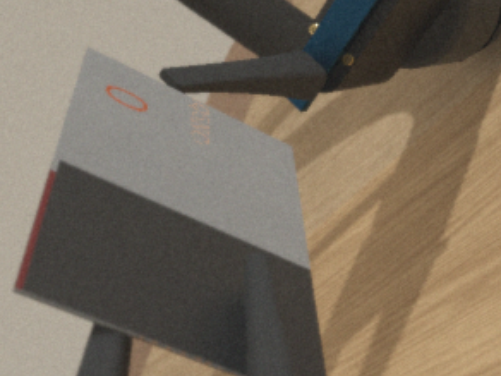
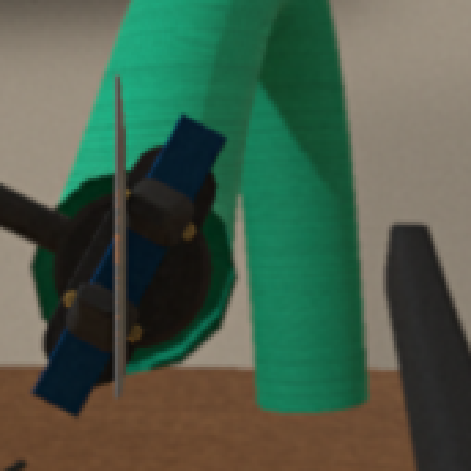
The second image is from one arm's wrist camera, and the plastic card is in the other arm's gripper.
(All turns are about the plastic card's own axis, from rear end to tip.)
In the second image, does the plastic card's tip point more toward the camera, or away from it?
Toward

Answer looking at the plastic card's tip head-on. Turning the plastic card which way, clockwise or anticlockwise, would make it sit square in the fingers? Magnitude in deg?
Clockwise, 28°

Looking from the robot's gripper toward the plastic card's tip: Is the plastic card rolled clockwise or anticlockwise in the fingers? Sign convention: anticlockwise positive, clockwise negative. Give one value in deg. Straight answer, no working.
-28

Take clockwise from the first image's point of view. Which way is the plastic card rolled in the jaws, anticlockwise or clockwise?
Clockwise

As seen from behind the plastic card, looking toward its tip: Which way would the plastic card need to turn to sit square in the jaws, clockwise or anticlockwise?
Anticlockwise
